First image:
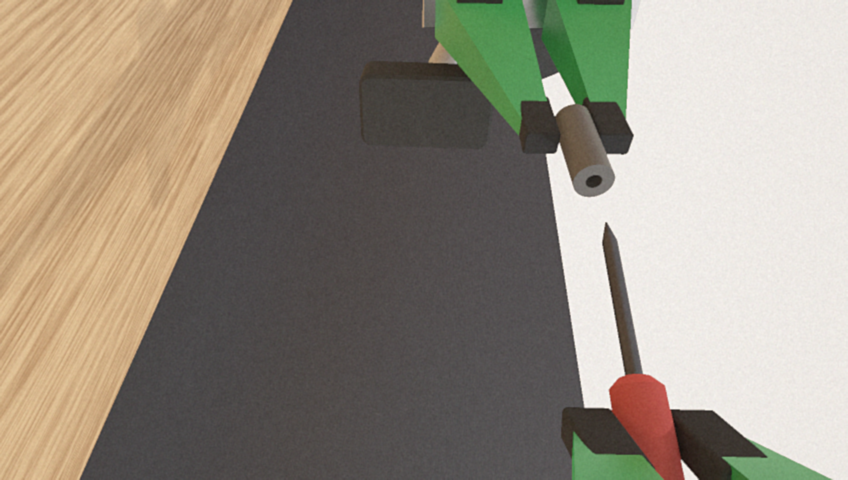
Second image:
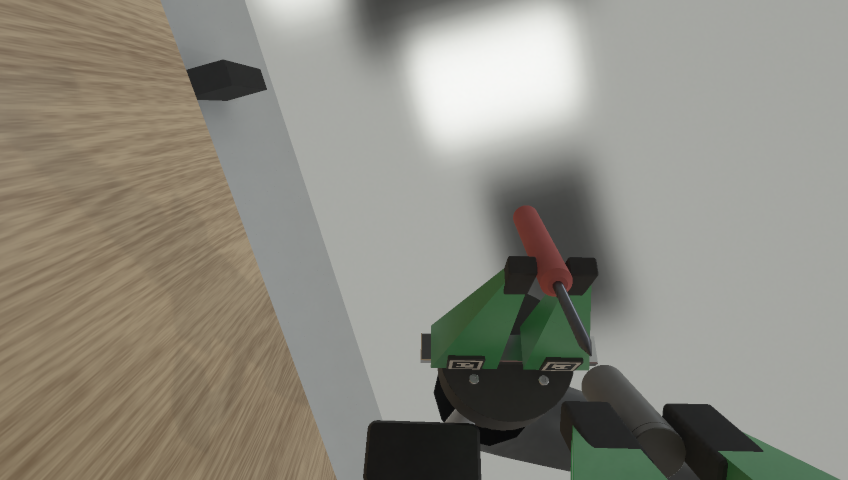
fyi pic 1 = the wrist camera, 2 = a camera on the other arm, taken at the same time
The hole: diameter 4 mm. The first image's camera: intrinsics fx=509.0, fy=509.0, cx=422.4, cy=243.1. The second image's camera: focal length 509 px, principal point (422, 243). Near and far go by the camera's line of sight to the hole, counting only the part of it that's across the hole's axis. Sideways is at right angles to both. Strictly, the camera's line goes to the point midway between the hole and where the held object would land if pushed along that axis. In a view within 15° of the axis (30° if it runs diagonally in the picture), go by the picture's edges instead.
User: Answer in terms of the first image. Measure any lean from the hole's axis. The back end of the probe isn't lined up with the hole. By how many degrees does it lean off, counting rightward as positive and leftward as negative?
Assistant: -8°
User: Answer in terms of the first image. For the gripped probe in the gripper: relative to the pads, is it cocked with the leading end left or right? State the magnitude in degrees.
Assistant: 0°
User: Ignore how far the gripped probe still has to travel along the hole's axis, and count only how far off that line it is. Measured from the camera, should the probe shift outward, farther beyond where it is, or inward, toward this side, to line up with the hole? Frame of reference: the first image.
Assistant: Inward
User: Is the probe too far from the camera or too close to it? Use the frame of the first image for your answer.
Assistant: Too far from the camera, by 3 mm.
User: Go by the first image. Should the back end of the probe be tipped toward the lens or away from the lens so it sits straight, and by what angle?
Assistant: Toward the lens, 14°
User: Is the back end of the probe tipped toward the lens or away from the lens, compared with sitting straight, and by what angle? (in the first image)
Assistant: Away from the lens, 14°
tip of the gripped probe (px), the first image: (606, 222)
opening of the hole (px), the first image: (593, 181)
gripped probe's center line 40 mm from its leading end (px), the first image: (638, 398)
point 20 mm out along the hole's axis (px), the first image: (614, 238)
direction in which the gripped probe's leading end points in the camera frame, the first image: [0.02, -0.87, 0.49]
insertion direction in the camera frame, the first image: [0.01, -0.71, 0.71]
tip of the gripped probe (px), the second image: (590, 355)
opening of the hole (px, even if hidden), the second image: (603, 385)
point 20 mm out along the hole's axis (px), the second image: (578, 353)
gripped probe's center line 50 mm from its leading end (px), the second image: (548, 265)
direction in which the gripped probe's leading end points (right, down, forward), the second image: [-0.01, 0.42, -0.91]
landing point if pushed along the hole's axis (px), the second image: (607, 374)
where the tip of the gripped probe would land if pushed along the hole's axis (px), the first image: (594, 189)
